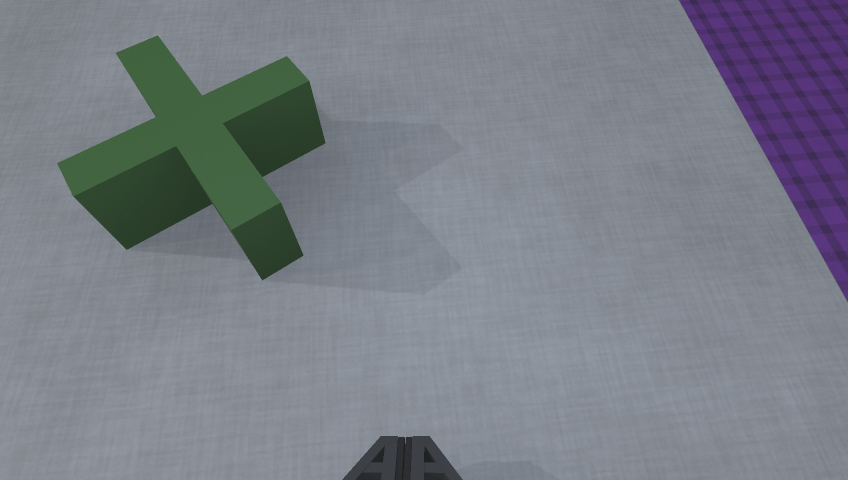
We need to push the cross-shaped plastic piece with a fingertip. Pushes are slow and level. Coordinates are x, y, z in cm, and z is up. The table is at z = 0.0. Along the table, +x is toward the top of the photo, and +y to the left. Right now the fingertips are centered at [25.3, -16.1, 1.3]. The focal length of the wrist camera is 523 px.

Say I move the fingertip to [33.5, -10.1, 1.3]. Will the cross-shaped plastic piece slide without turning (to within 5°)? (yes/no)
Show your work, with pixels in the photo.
The push goes from [405, 444] to [227, 177].
In the photo, it goes mostly up.
The center of mass is at [207, 152]. Projected to the push's height, it's at [209, 156].
The push's line passes through the center of mass.
Pushing up, through the center of mass, slides it with almost no turn.
Answer: yes
